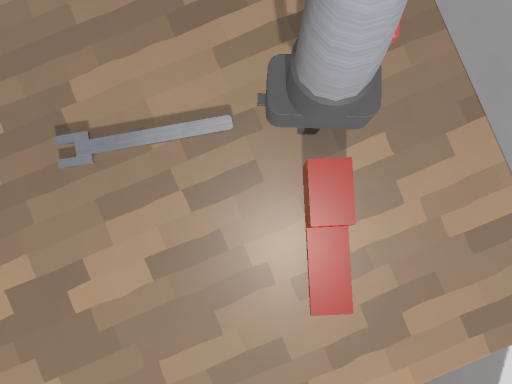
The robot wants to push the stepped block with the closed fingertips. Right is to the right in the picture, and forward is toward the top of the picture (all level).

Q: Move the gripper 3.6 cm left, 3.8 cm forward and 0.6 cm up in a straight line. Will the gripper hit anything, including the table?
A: No.
